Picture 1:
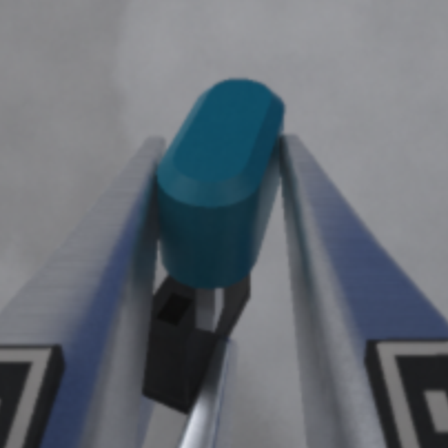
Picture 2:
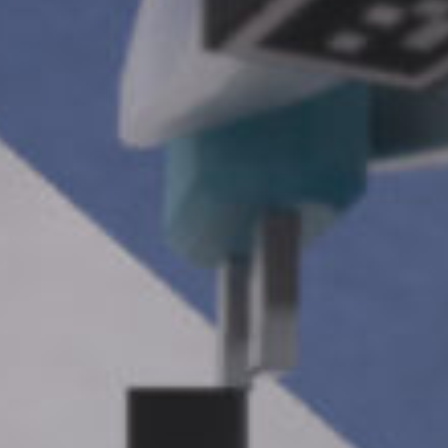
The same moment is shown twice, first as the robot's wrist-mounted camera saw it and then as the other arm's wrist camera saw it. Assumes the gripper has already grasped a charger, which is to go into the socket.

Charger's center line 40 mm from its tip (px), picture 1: (226, 136)
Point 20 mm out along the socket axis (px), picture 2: (189, 241)
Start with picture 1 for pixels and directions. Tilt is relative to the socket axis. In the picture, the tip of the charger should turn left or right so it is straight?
right
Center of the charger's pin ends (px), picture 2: (251, 384)
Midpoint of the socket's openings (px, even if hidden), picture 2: (190, 404)
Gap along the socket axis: 2.3 mm
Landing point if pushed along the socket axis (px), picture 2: (251, 403)
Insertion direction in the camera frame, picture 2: [0.00, 0.99, -0.13]
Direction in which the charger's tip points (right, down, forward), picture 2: [-0.04, 0.99, -0.14]
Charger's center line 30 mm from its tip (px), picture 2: (258, 141)
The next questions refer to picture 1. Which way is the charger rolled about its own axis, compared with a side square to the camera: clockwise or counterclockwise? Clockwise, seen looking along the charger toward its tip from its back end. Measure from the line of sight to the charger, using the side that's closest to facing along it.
Clockwise
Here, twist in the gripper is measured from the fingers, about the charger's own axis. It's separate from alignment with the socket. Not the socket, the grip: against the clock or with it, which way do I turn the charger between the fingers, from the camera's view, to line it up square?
against
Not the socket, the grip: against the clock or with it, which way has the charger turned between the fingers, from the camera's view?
with
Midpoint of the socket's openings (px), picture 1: (197, 273)
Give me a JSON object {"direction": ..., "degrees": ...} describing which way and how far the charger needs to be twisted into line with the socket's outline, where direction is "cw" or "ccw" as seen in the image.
{"direction": "cw", "degrees": 10}
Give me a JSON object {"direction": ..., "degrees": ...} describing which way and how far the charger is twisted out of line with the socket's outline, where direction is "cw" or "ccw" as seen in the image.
{"direction": "ccw", "degrees": 10}
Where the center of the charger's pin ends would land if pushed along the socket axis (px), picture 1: (223, 286)
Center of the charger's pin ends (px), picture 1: (223, 279)
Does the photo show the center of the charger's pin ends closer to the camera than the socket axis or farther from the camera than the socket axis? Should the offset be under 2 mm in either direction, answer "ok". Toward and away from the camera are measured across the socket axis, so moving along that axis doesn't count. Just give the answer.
Closer
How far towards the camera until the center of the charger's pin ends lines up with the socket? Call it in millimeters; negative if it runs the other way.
-4.4
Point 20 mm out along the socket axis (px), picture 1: (193, 207)
